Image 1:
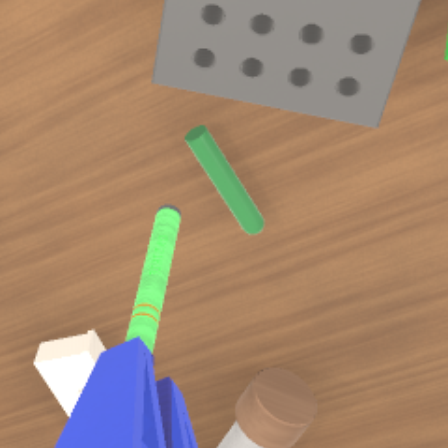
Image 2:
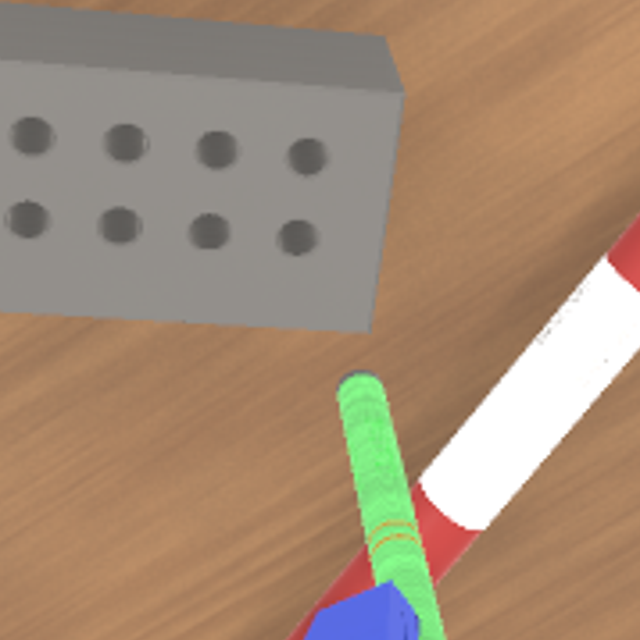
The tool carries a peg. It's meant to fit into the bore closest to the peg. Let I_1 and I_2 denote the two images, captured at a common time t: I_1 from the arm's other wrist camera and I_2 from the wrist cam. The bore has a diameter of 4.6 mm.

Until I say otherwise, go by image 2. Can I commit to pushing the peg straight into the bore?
Yes. It's lined up and straight, so guide it straight in.

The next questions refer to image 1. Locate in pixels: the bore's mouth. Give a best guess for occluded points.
(203, 58)

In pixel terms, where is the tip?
(168, 214)

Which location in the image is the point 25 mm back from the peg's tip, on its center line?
(145, 316)

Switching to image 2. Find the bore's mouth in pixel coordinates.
(307, 158)

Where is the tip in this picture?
(359, 389)

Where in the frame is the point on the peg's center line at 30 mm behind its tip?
(403, 583)

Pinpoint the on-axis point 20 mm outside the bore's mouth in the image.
(324, 231)

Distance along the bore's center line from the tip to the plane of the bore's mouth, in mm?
54 mm

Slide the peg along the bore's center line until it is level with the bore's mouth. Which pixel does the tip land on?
(307, 158)

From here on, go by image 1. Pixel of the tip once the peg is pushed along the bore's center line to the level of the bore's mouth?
(203, 58)
